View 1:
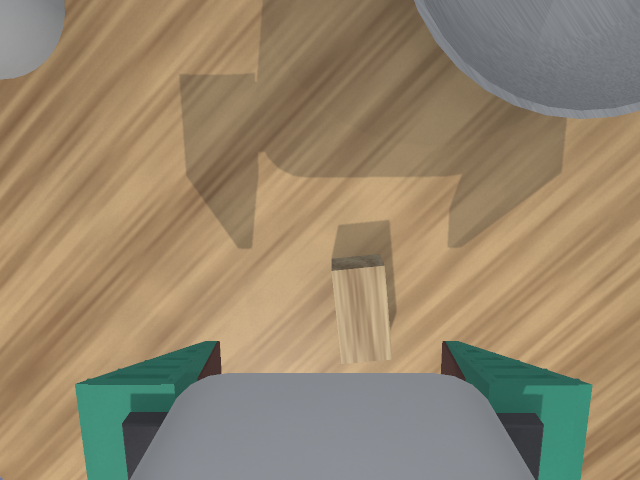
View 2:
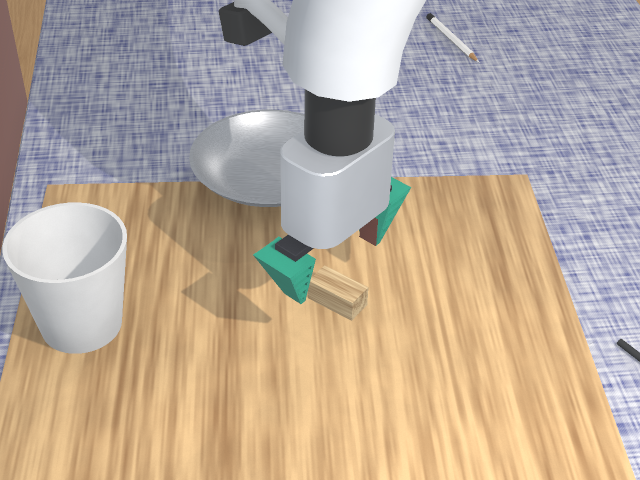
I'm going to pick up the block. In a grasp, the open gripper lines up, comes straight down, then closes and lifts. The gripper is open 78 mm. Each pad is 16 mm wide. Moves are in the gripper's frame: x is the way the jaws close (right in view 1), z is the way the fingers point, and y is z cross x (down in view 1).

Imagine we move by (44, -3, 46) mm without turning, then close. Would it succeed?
No.

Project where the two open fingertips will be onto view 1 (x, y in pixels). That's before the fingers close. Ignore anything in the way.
(340, 307) and (517, 306)

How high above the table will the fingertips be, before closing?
3 mm

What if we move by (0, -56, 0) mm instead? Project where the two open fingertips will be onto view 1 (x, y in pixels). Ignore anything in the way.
(211, 205) and (449, 203)

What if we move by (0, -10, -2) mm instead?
(218, 337) and (443, 337)
